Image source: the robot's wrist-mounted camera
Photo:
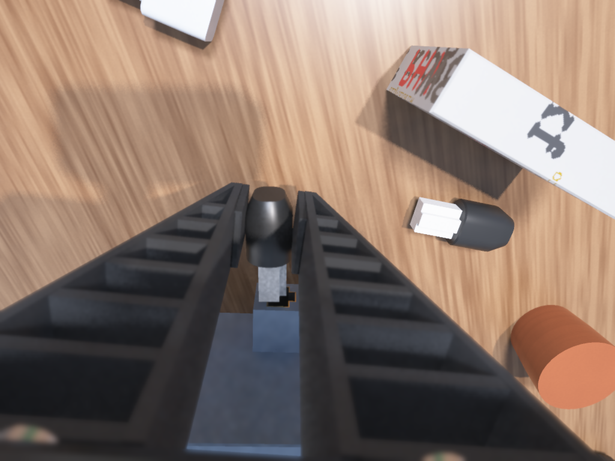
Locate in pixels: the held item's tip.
[269, 291]

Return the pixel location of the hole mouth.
[278, 296]

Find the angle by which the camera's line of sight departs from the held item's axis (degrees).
53

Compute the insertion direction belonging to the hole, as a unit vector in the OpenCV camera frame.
[-0.06, 0.91, 0.41]

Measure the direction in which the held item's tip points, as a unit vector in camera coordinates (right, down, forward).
[-0.04, 0.88, 0.48]

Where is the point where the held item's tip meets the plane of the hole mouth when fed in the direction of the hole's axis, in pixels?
[269, 295]

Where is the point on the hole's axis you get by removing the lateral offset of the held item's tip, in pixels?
[278, 292]

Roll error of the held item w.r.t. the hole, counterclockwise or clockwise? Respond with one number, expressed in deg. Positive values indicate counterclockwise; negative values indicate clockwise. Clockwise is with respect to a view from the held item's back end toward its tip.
0

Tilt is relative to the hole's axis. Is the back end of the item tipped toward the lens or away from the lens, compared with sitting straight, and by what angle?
Toward the lens, 4°
